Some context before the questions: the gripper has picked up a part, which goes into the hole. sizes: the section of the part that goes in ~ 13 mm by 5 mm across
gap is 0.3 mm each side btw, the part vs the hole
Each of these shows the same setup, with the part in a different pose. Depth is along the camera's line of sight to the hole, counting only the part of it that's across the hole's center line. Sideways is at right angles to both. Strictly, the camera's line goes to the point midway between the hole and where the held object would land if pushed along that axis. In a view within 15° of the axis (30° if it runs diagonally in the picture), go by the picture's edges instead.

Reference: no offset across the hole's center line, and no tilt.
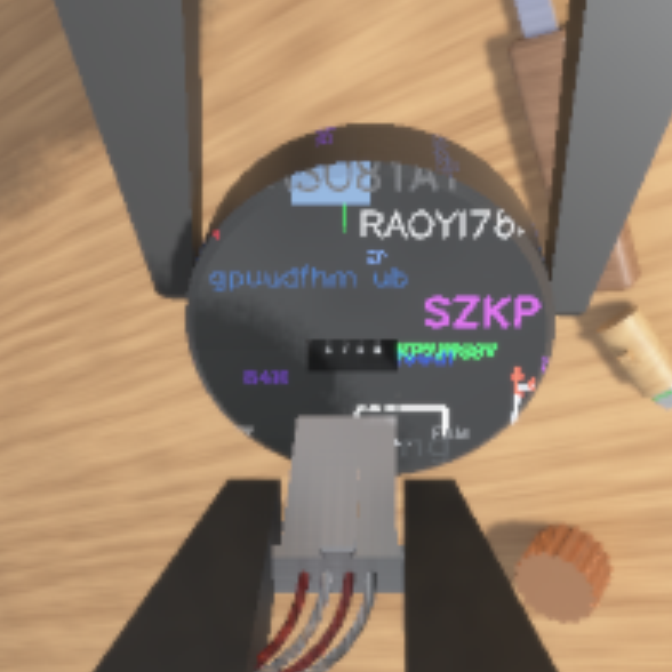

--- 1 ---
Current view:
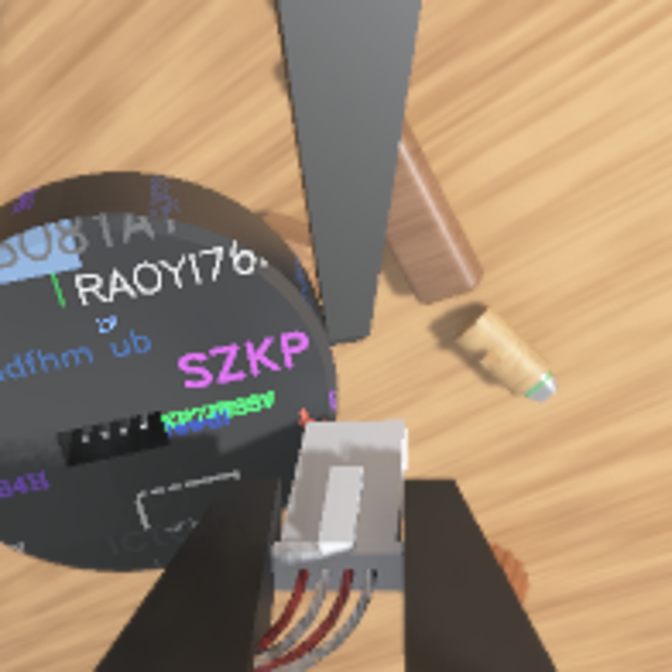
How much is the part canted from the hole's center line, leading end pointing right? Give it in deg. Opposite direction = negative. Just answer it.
13

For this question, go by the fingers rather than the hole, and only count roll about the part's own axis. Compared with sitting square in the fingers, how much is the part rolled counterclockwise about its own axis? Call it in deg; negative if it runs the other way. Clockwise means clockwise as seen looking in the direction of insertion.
3

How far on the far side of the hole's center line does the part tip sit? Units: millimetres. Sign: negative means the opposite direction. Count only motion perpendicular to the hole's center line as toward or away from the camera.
1.8

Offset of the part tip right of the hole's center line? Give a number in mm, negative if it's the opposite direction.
31.4

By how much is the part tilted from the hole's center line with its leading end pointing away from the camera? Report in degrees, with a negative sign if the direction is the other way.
0
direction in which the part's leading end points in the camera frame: [0.04, -0.48, 0.87]
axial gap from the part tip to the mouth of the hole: 2.4 mm

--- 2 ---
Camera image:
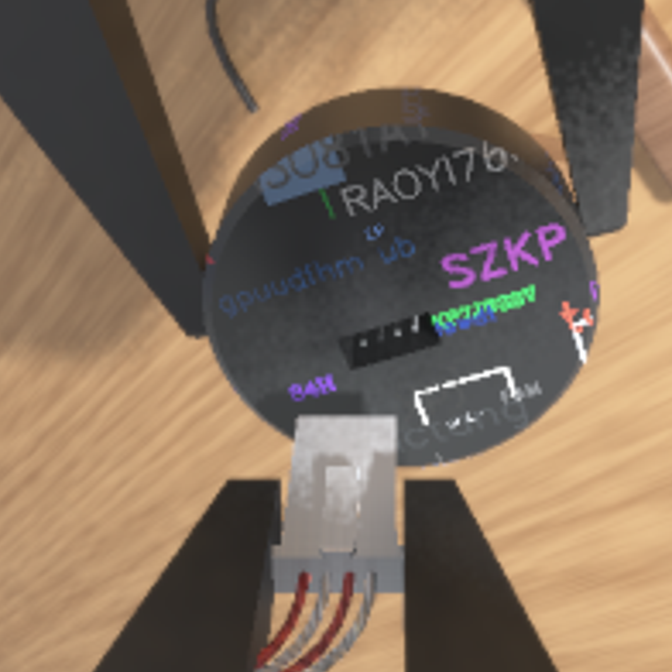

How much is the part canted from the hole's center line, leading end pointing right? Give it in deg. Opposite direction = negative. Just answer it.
0

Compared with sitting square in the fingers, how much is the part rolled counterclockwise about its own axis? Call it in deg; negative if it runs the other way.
0

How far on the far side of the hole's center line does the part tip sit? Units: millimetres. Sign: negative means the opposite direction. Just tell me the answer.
7.4

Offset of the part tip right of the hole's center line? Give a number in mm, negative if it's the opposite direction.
-5.2

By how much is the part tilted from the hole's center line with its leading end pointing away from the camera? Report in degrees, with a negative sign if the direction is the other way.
0
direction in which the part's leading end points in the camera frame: [-0.01, -0.52, 0.85]
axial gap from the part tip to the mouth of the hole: 10.9 mm

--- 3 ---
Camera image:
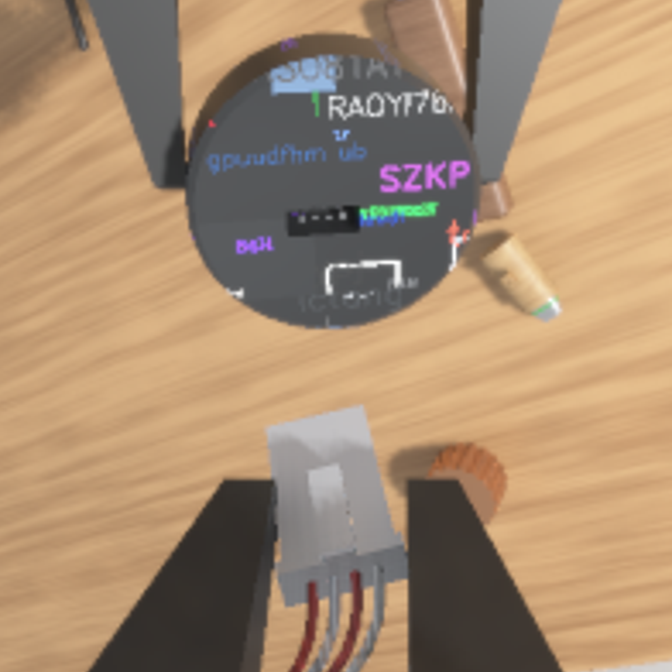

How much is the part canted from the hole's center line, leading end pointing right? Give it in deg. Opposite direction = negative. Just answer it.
0

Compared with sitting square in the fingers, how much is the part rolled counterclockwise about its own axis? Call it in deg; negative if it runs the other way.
9

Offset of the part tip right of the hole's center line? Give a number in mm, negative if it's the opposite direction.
-7.5

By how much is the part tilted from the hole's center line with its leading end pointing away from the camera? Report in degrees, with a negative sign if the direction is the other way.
-2
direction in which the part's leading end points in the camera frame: [-0.18, -0.54, 0.82]
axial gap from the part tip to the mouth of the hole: 62.6 mm

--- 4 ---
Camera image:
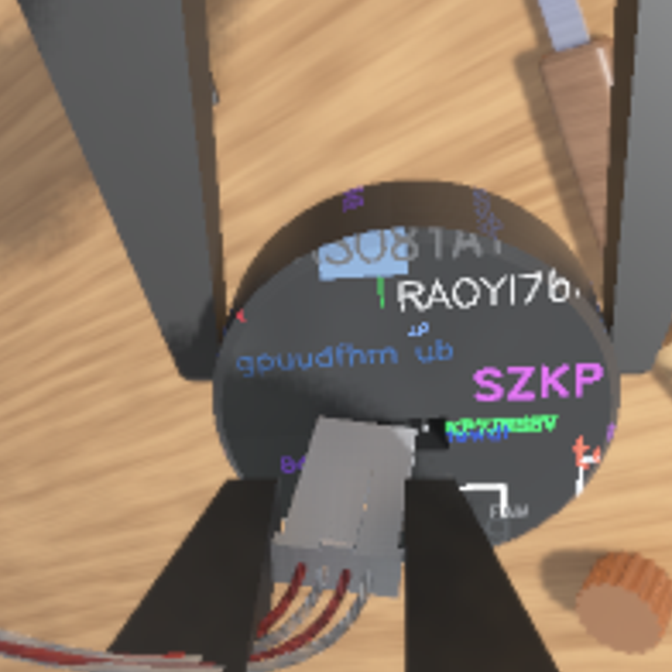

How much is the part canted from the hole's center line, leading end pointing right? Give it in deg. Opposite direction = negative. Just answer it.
6

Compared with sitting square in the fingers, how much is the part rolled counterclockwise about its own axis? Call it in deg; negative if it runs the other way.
-5

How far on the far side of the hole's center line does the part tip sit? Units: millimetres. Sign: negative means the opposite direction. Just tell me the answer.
-0.4

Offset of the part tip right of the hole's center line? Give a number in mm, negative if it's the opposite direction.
-4.1

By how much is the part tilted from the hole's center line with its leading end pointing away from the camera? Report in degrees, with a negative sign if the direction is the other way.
3
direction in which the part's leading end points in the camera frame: [0.10, -0.47, 0.88]
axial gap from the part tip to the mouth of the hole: 0.9 mm

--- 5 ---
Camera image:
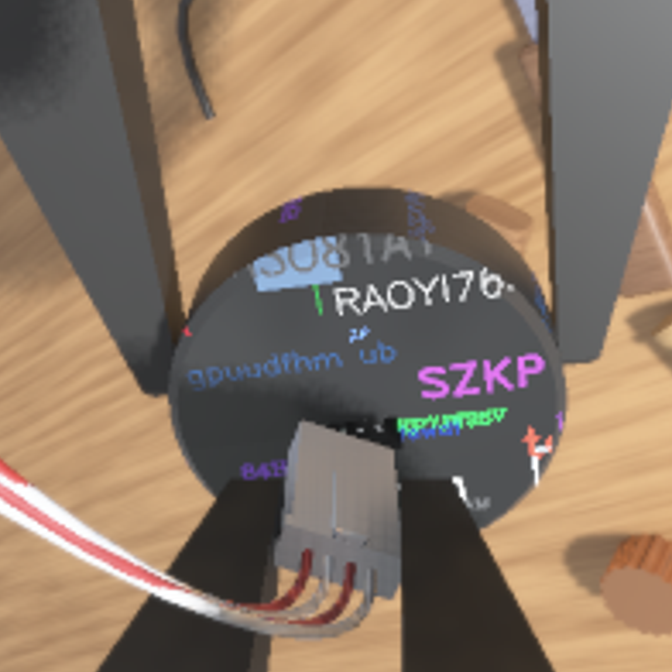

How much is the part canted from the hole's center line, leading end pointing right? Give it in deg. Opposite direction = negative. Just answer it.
-2

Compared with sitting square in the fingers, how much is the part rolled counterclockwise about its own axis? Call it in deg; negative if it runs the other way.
-21

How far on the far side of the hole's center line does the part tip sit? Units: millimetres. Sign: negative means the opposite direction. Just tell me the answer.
-1.1

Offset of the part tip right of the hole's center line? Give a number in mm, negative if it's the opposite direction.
-1.3

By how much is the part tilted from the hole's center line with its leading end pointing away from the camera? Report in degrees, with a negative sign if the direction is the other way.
10
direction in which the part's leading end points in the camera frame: [-0.05, -0.36, 0.93]
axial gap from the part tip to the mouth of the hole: 4.1 mm

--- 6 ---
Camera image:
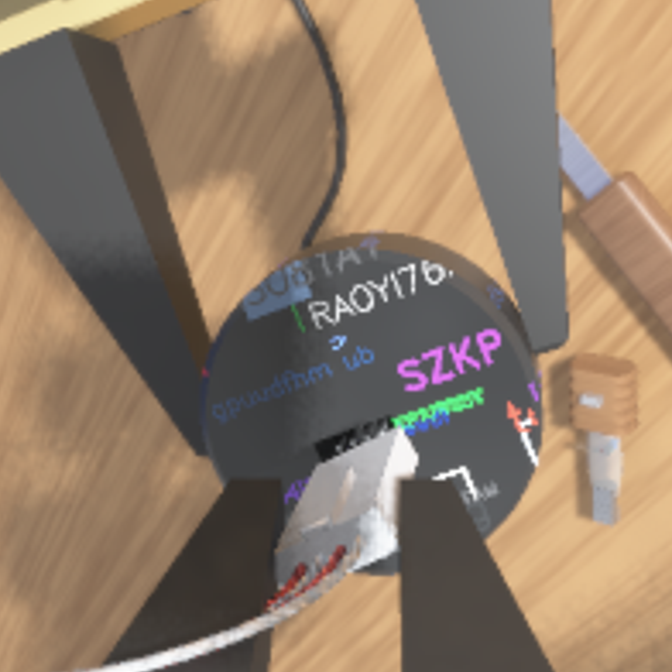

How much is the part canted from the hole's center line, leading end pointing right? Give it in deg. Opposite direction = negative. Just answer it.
0

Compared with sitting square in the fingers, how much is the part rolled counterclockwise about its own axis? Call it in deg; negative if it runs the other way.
29

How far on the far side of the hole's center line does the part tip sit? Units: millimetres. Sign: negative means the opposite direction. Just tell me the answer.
-8.0

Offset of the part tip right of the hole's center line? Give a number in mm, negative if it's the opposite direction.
2.0

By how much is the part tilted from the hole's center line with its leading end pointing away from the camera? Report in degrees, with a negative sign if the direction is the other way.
0
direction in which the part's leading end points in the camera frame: [0.11, -0.26, 0.96]
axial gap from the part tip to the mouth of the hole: 22.6 mm

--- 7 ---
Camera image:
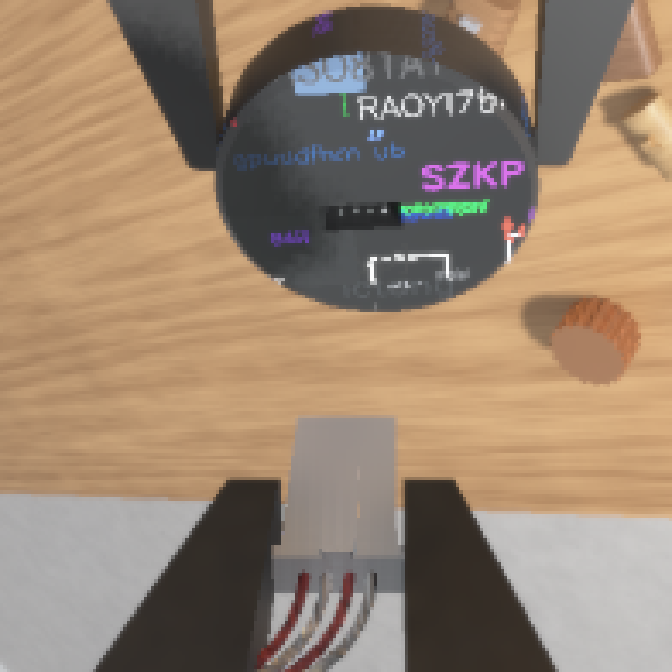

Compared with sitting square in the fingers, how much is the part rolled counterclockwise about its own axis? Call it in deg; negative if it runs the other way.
0

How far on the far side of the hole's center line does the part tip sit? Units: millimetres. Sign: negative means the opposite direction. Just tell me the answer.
-4.4

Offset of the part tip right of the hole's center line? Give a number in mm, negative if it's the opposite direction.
-0.5

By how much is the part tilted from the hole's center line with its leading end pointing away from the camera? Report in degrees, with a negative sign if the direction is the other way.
14
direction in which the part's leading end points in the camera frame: [-0.01, -0.52, 0.85]
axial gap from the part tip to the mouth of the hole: 50.1 mm
